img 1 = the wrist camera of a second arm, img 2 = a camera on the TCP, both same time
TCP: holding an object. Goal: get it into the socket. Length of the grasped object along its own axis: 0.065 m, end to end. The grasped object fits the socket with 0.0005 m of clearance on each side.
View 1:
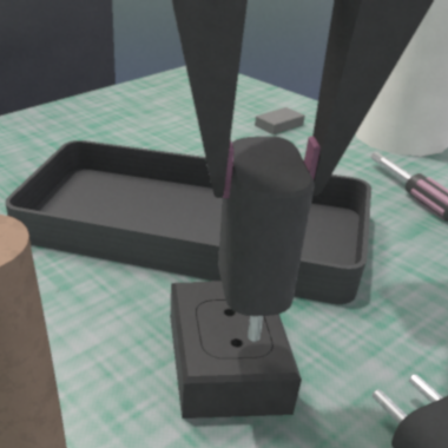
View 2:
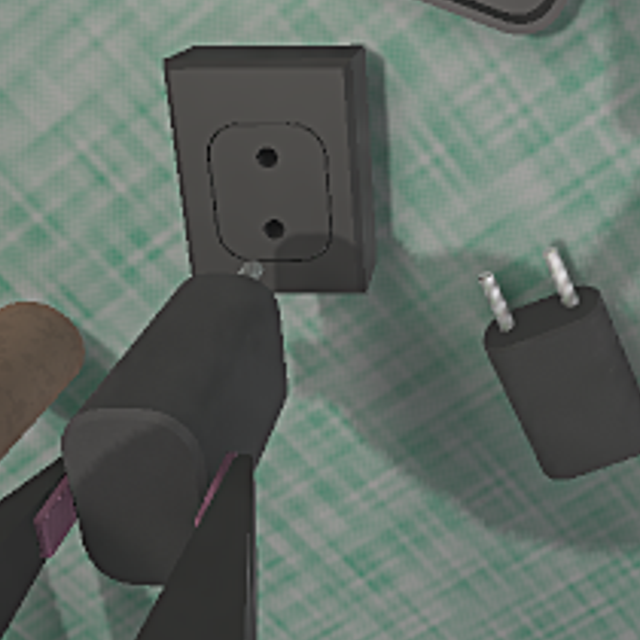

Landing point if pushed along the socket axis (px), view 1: x=243, y=360
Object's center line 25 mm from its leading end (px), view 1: x=255, y=266
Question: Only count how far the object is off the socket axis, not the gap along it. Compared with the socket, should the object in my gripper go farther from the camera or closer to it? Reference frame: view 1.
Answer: It should go farther from the camera.
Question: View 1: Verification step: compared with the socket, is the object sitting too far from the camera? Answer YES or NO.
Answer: NO
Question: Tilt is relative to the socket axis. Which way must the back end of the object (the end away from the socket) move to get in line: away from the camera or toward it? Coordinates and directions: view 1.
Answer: Away from the camera
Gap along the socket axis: 22 mm
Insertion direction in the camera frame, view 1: [0.02, 0.78, 0.63]
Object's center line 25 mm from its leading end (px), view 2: x=222, y=365
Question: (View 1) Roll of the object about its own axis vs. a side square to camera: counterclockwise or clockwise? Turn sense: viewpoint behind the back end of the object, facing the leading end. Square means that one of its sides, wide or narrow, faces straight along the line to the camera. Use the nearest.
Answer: Counterclockwise
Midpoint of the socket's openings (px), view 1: x=233, y=327
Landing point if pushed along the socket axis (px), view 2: x=281, y=265
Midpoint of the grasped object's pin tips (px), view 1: x=249, y=319
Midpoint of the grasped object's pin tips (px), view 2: x=258, y=304
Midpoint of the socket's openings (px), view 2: x=270, y=194
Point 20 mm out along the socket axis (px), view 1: x=237, y=290
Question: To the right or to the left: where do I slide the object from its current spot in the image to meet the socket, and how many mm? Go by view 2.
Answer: To the left, 1 mm
